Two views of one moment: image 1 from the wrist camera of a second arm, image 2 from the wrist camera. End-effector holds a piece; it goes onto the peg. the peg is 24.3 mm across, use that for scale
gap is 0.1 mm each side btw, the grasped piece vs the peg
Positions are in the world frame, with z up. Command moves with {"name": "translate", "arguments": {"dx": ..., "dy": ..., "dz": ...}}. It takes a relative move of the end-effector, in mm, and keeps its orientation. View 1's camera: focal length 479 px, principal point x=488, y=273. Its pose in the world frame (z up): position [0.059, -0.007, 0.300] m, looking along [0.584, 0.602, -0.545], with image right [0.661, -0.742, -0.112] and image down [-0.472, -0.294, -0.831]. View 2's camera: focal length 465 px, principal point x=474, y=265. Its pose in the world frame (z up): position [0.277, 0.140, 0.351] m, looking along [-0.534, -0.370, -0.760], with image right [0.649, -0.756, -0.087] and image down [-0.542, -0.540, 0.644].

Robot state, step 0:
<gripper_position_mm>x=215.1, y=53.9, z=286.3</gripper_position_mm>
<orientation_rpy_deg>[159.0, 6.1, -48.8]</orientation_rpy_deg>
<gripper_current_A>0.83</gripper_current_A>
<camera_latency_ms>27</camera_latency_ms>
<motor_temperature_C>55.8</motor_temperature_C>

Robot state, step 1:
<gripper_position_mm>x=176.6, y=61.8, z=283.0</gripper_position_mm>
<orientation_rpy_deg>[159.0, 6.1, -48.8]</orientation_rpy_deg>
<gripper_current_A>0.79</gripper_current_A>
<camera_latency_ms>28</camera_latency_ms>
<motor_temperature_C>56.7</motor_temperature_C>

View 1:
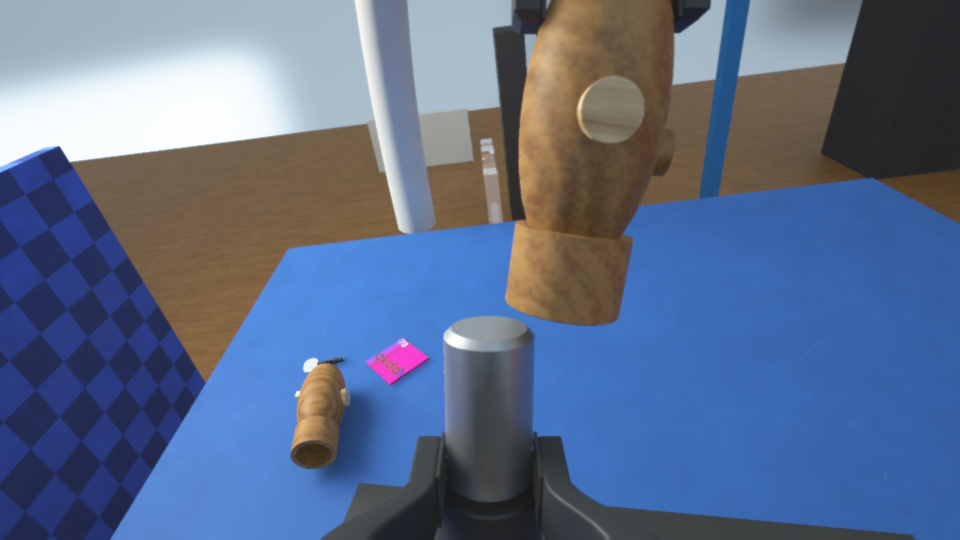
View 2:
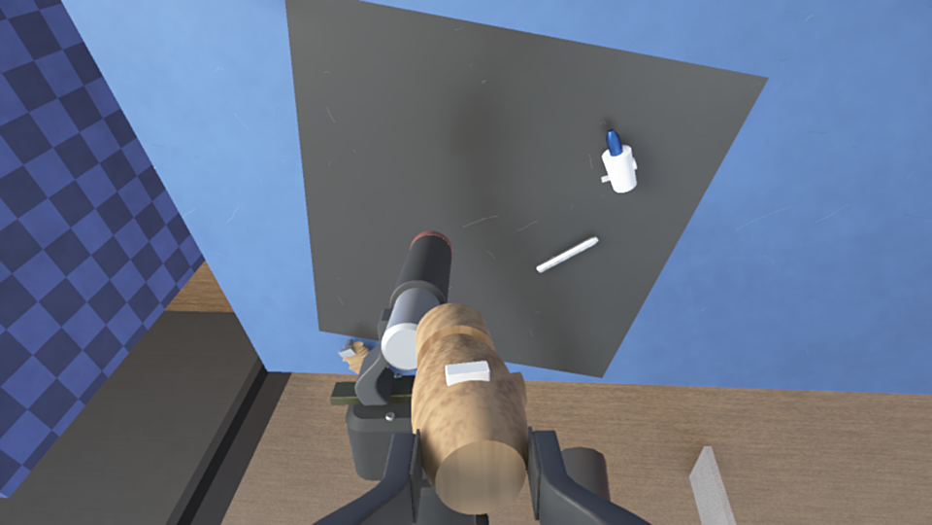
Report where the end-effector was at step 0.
x=215.1, y=53.9, z=286.3
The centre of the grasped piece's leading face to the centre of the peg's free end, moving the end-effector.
{"name": "translate", "arguments": {"dx": -19.7, "dy": 9.4, "dz": 1.9}}
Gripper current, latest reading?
0.79 A
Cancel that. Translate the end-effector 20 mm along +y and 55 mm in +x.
{"name": "translate", "arguments": {"dx": 55.0, "dy": 20.0, "dz": 0.0}}
